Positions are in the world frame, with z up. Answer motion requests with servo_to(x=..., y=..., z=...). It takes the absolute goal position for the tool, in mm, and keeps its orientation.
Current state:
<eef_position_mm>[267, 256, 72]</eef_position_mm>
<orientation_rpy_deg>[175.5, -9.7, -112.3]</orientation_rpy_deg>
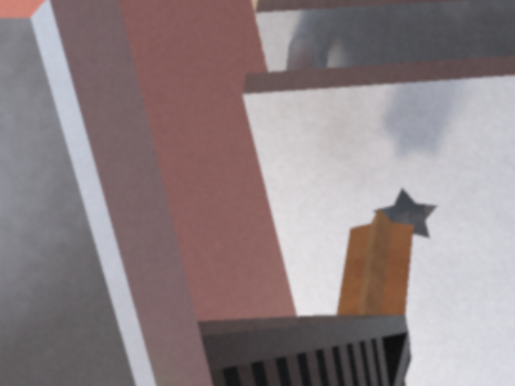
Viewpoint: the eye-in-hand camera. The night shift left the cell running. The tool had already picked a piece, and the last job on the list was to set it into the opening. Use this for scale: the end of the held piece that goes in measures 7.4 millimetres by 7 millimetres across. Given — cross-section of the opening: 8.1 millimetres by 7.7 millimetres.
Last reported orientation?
[175.5, -9.7, -112.3]
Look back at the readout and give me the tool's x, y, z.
[267, 256, 72]
